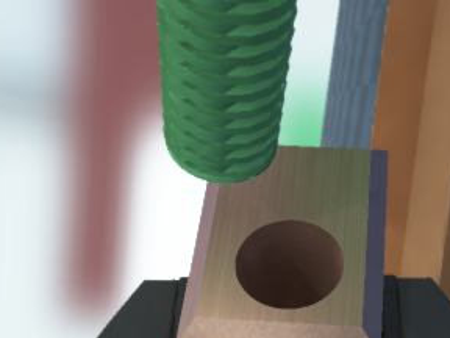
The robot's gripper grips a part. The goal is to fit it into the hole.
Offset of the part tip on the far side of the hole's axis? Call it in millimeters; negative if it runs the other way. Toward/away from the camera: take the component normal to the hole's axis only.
8.2
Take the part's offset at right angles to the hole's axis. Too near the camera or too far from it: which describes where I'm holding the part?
Too far from it.
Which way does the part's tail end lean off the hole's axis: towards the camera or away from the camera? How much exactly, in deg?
Towards, 2 degrees
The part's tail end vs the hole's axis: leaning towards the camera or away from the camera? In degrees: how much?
Towards, 2 degrees
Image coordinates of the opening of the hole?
(289, 263)
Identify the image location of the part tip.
(221, 142)
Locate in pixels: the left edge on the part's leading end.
(165, 142)
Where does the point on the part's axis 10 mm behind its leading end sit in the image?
(225, 62)
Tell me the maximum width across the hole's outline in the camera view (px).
109 px
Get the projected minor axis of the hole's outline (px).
89 px
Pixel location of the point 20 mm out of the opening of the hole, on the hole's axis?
(280, 125)
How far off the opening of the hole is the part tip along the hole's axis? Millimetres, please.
10.9 mm
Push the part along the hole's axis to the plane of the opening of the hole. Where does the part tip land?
(233, 212)
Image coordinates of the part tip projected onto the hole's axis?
(285, 196)
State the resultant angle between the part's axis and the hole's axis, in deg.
9 degrees
